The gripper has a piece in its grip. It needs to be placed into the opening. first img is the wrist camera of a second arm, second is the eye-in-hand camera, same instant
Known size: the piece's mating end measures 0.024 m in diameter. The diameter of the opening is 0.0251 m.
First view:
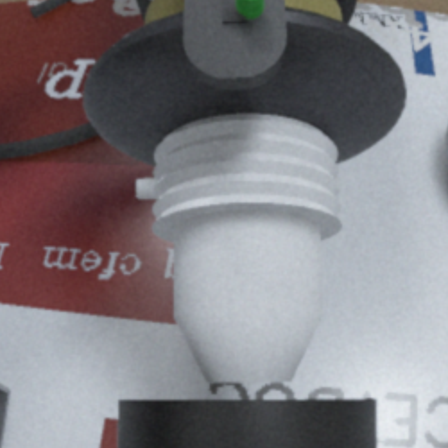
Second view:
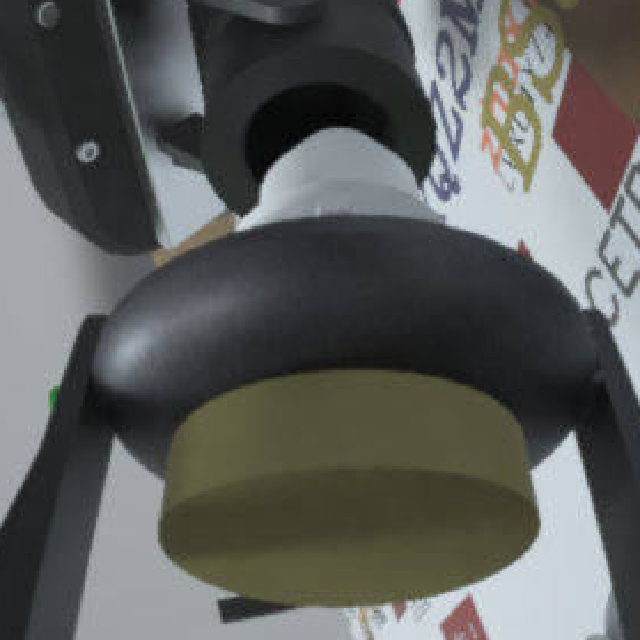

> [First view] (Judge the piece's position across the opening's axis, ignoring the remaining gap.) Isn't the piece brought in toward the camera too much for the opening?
No

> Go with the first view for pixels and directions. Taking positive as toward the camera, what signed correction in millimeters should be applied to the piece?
+2.7 mm

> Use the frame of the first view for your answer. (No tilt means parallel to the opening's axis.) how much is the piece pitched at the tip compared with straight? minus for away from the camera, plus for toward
-4°

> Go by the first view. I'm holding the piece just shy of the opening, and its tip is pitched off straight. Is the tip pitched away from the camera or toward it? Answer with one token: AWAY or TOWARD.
AWAY

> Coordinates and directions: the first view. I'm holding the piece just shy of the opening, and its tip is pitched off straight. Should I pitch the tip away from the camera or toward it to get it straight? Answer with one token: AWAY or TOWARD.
TOWARD
